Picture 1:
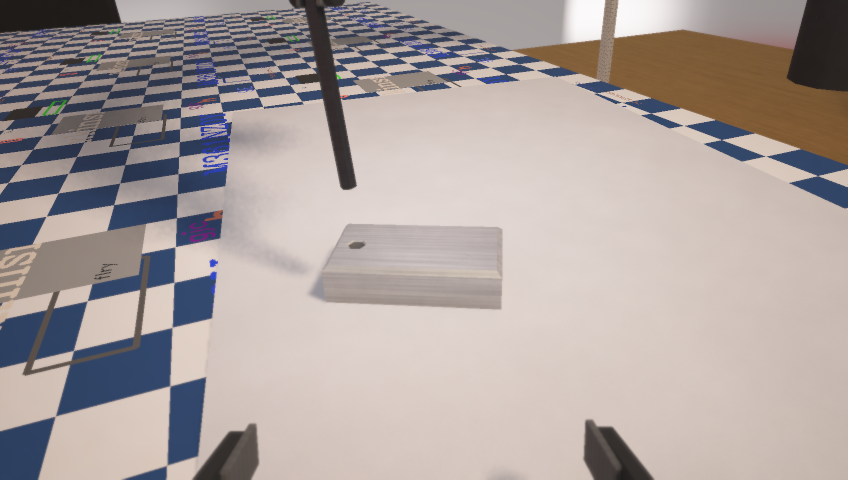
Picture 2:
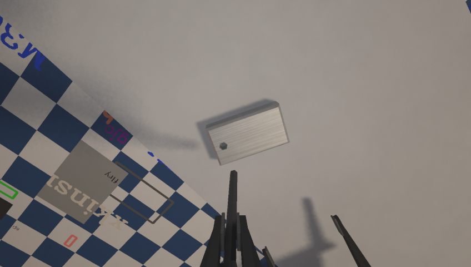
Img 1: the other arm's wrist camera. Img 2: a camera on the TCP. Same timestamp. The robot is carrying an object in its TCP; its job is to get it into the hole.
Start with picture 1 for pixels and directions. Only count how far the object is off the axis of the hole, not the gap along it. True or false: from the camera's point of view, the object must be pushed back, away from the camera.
True
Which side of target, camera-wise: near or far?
Near.
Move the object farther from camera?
Yes
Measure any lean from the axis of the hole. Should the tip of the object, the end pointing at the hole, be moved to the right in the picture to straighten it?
No
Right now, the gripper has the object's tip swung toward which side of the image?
Right
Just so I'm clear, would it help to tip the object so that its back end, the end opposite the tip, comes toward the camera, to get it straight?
Yes
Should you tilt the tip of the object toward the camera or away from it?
away
